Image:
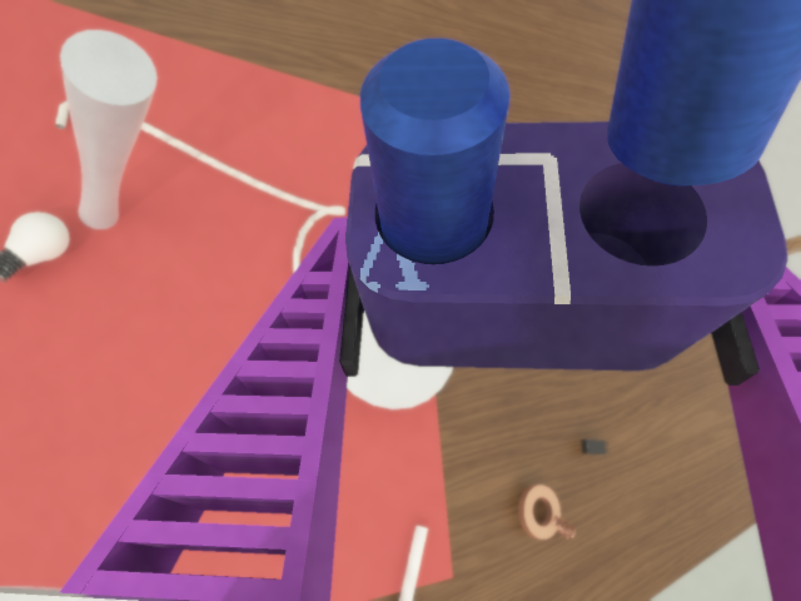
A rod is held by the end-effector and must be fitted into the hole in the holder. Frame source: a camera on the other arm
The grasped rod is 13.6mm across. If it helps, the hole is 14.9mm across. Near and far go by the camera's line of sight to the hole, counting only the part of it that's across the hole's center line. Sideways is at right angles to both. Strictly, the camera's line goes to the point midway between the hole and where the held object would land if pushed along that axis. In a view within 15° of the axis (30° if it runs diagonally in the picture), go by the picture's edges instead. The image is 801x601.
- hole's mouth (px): (642, 211)
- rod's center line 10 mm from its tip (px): (709, 55)
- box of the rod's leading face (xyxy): [625, 119, 732, 185]
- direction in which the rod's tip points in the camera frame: [0.18, 0.55, 0.82]
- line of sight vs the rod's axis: 50°
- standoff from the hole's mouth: 12 mm
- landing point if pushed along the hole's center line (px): (632, 219)
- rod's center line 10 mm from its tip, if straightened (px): (732, 67)
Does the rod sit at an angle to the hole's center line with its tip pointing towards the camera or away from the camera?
towards
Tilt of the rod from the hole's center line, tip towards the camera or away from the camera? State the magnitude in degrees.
4° towards
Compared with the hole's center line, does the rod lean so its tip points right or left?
right
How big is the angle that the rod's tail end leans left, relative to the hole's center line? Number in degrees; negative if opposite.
+12
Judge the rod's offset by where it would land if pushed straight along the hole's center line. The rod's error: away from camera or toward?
Toward the camera.
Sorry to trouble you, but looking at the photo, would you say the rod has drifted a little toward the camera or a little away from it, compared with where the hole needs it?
toward
